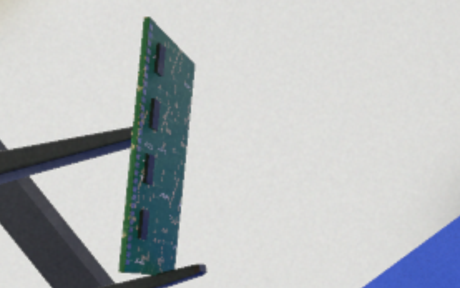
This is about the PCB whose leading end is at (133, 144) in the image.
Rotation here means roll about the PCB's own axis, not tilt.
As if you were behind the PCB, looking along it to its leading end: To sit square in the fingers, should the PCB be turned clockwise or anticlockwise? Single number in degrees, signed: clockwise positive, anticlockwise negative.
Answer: 19
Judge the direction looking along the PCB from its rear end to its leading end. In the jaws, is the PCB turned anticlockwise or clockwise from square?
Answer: Anticlockwise
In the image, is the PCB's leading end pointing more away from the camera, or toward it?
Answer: Toward
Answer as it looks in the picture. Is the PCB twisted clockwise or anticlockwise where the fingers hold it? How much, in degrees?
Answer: Clockwise, 19°
